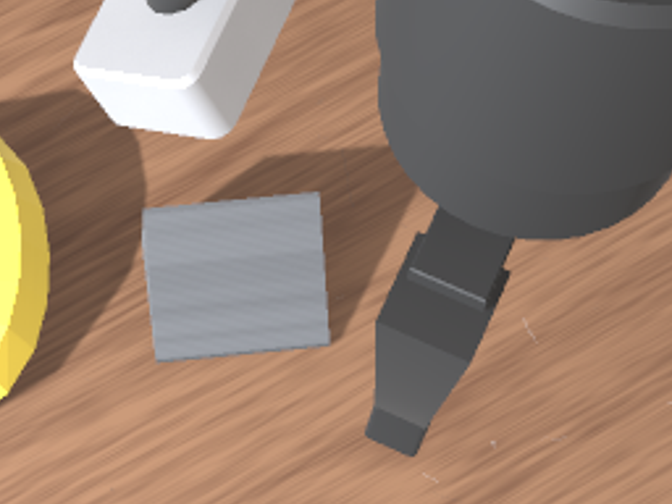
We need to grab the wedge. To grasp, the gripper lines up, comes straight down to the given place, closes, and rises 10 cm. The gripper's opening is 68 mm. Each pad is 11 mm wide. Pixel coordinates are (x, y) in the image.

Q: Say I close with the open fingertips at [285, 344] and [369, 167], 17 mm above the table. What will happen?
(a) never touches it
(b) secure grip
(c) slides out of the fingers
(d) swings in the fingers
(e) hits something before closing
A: c
